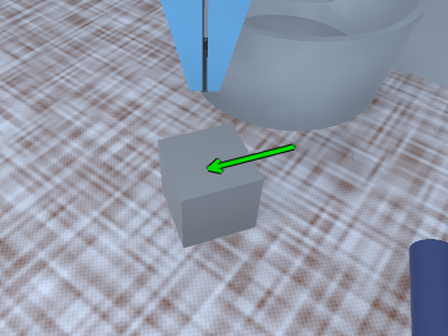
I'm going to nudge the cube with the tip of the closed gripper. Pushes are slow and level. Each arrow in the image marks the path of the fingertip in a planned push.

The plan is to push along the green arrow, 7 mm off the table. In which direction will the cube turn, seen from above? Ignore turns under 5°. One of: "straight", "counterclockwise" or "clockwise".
counterclockwise
